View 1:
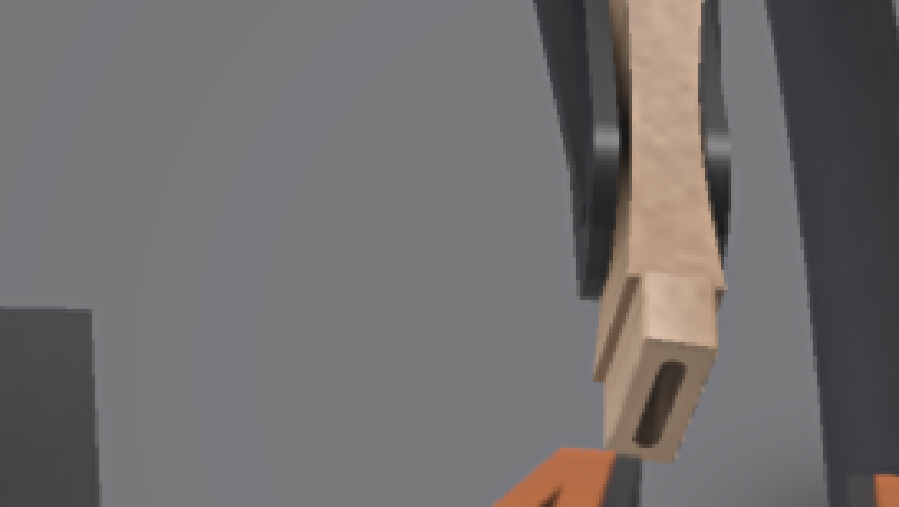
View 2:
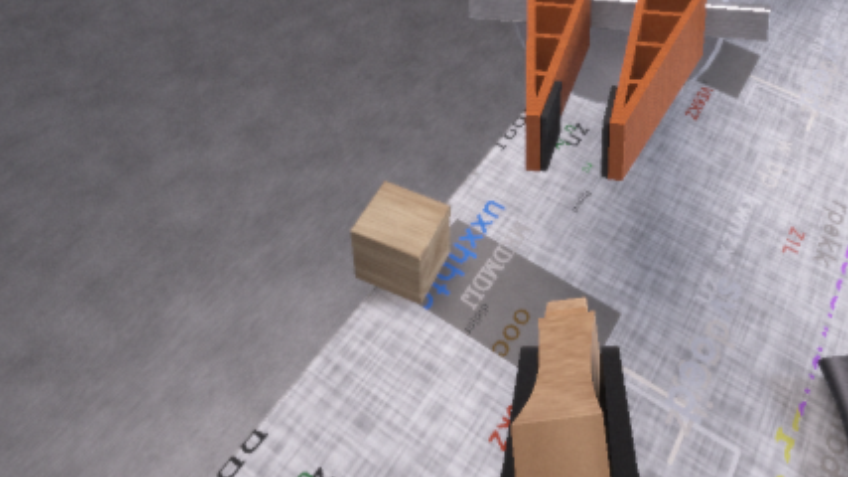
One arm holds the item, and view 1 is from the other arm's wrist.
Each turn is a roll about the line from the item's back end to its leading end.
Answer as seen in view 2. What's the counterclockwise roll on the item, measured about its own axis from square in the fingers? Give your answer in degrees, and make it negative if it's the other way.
+7
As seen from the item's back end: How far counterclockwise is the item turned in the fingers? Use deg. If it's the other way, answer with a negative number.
+7
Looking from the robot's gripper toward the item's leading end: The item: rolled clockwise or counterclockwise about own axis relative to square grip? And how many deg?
7 deg counterclockwise
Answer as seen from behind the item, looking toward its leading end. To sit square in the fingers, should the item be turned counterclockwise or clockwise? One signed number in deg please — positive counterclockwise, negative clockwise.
-7
